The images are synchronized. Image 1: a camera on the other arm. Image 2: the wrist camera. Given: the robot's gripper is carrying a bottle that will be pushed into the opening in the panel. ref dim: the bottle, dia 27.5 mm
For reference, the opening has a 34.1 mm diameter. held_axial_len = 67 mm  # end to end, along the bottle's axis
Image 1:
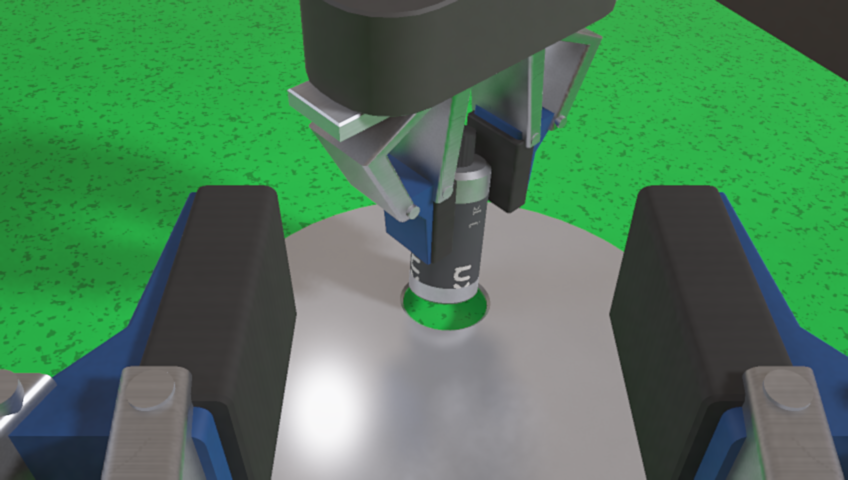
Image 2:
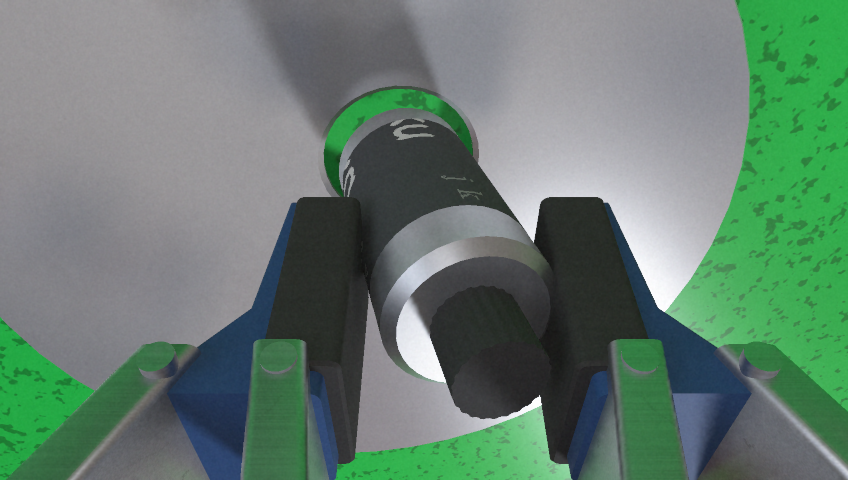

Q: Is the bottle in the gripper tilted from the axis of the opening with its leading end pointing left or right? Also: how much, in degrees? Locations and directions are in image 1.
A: left, 0.6°
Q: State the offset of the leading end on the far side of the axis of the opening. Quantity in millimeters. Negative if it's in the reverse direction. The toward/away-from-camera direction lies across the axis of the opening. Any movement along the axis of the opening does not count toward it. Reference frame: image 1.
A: 1.2
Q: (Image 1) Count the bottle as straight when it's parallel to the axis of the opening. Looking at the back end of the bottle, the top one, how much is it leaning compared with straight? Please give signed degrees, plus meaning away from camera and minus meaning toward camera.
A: +9.0°
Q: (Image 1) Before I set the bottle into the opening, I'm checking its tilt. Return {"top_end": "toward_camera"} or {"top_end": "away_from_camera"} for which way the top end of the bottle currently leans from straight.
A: {"top_end": "away_from_camera"}
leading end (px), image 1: x=442, y=289
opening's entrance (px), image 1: x=445, y=299
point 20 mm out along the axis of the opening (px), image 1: x=448, y=260
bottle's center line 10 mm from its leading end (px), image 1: x=444, y=267
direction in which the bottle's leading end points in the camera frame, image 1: [-0.07, 0.89, 0.46]
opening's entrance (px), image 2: x=399, y=161
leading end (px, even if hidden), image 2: x=400, y=164
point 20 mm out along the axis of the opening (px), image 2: x=407, y=212
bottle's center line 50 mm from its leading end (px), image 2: x=465, y=302
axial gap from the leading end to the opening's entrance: 4.5 mm
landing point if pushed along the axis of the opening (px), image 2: x=399, y=154
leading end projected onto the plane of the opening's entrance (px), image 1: x=442, y=297
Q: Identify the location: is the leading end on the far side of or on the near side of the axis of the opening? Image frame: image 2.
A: near side
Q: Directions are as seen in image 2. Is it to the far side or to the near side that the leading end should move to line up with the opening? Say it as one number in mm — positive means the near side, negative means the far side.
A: -1.8
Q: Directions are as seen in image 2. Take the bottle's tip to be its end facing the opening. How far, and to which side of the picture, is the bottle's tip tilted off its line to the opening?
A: 7.6° to the left
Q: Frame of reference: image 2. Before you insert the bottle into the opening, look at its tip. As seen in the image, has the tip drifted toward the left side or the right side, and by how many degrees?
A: The left side, 7.6 degrees
